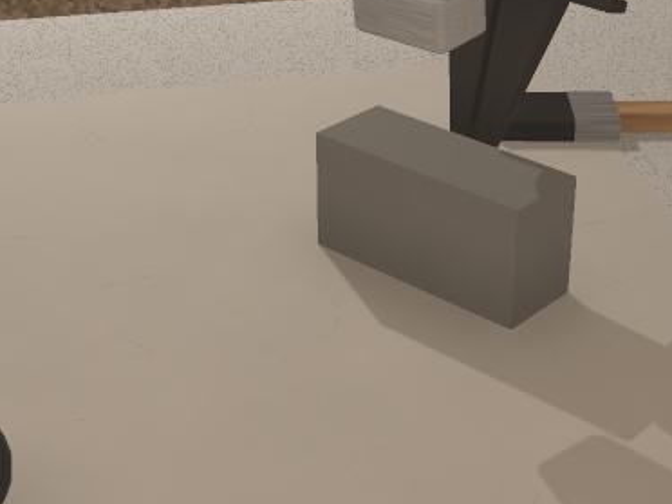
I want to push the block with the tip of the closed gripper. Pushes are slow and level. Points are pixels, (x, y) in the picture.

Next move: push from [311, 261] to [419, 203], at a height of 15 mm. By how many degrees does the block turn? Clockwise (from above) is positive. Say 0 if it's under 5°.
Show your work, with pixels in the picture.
In the picture, it goes mostly right.
The center of mass is at [441, 211]. Projected to the push's height, it's at [440, 240].
The push's line passes above the center of mass.
Pushing right, above the center of mass, turns it clockwise.
Answer: 49
